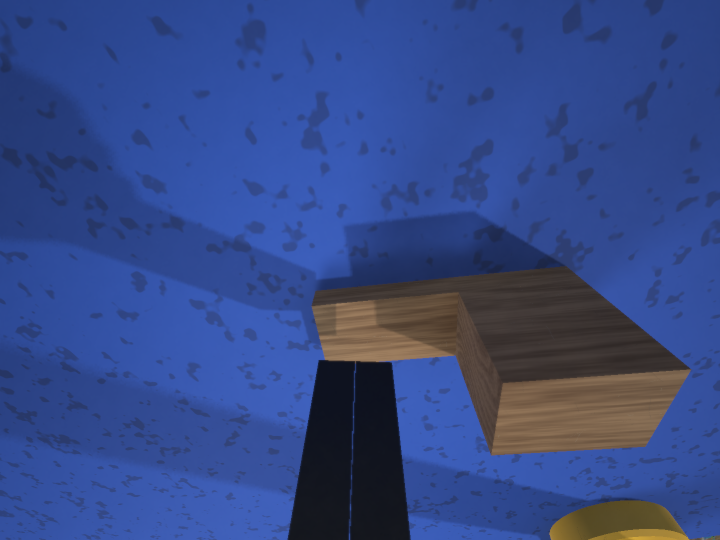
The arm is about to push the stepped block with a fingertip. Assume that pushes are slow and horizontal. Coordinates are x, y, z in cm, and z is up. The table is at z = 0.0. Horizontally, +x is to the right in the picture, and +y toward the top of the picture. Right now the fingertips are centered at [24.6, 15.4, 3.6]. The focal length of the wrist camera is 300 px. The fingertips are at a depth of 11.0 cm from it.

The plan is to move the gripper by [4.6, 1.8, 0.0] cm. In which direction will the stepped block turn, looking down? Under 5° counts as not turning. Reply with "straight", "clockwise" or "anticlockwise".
clockwise

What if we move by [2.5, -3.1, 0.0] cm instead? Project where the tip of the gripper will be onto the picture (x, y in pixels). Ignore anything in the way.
[414, 431]

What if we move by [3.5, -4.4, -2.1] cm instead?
[426, 406]

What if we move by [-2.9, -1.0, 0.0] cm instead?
[279, 396]

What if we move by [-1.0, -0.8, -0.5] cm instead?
[329, 382]

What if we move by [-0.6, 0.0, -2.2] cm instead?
[341, 337]
